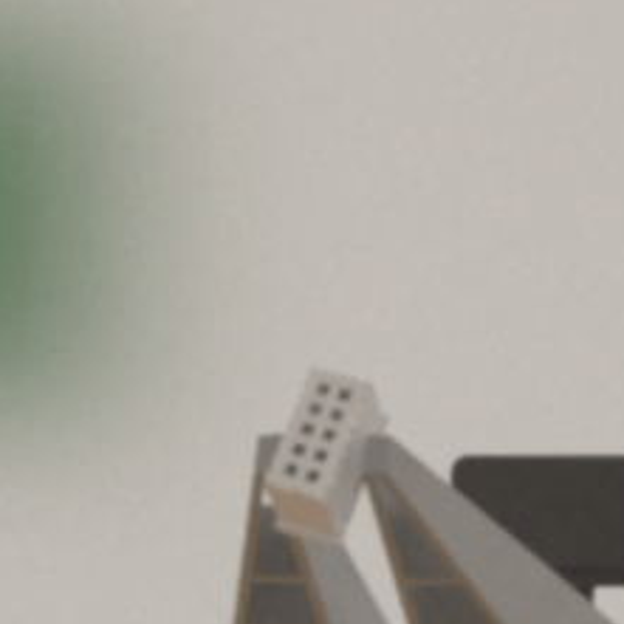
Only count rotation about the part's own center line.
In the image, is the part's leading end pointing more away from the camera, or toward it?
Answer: Toward
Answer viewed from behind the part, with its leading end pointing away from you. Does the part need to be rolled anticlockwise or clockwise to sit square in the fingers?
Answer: Clockwise
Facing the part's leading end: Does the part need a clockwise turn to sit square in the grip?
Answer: No
